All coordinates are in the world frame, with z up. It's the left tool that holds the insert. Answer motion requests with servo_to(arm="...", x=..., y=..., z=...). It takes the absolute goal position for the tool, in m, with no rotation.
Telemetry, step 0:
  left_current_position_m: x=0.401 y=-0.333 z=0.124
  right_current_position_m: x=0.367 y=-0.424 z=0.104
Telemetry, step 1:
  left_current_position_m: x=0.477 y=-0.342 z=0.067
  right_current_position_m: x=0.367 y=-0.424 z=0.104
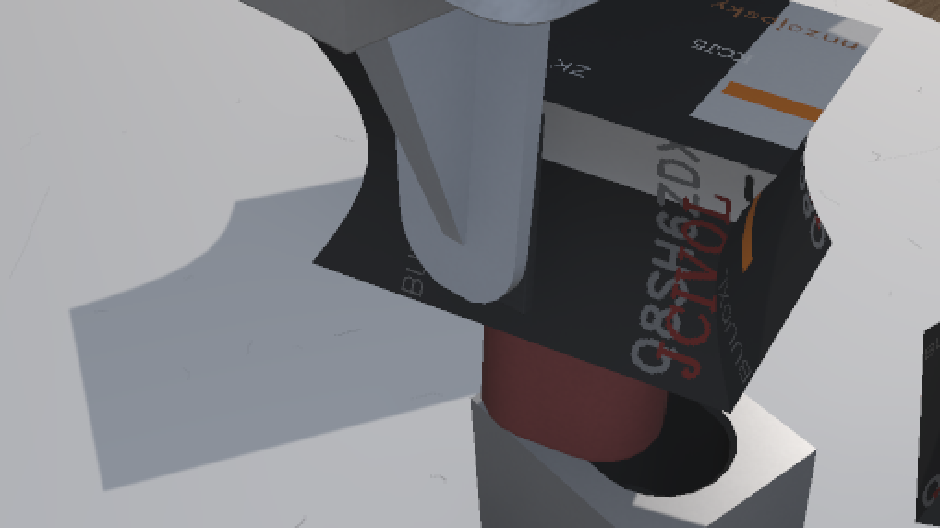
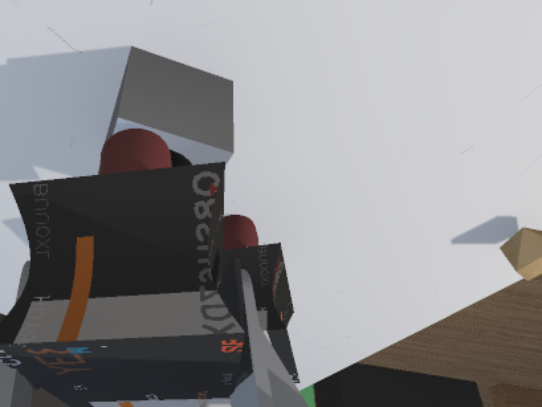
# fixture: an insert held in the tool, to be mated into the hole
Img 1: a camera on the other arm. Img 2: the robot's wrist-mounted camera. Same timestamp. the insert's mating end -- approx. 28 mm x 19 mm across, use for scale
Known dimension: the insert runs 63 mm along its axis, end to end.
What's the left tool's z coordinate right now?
0.067 m

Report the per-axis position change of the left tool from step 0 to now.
x=0.076 y=-0.009 z=-0.057

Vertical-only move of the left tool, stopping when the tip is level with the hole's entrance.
servo_to(arm="left", x=0.477, y=-0.342, z=0.066)

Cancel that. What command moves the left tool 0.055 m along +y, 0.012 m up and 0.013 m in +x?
servo_to(arm="left", x=0.490, y=-0.287, z=0.079)
